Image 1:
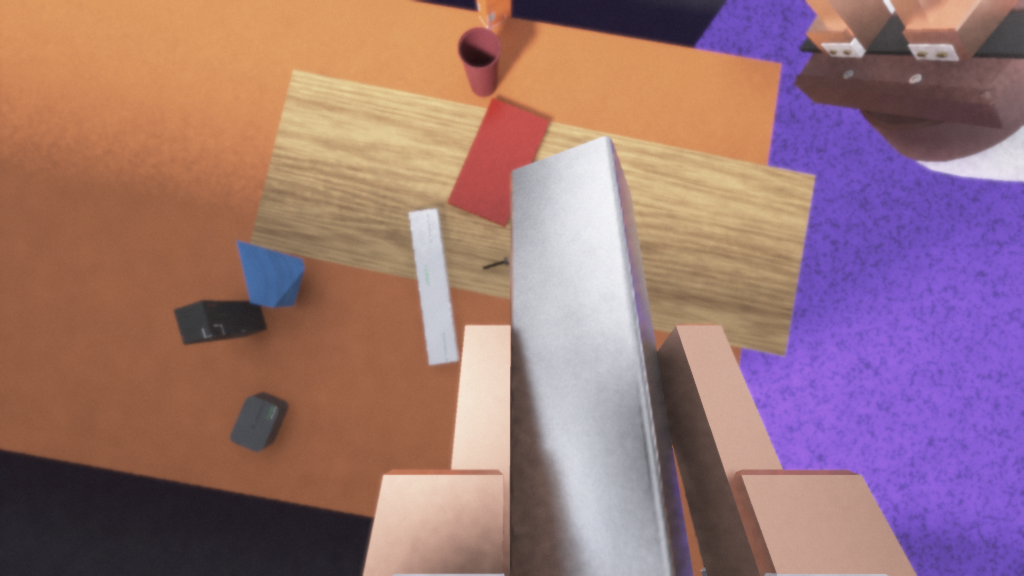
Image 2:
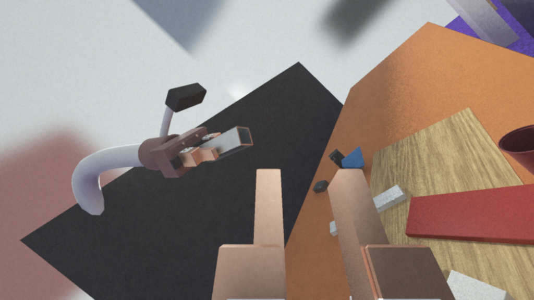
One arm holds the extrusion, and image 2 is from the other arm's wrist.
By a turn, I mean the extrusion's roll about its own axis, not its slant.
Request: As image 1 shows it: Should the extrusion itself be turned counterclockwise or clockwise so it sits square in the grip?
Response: clockwise

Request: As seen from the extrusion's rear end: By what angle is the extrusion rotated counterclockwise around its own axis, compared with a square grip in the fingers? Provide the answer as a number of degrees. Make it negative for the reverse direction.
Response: 28

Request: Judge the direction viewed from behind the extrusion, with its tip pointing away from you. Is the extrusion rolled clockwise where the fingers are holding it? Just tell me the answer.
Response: no
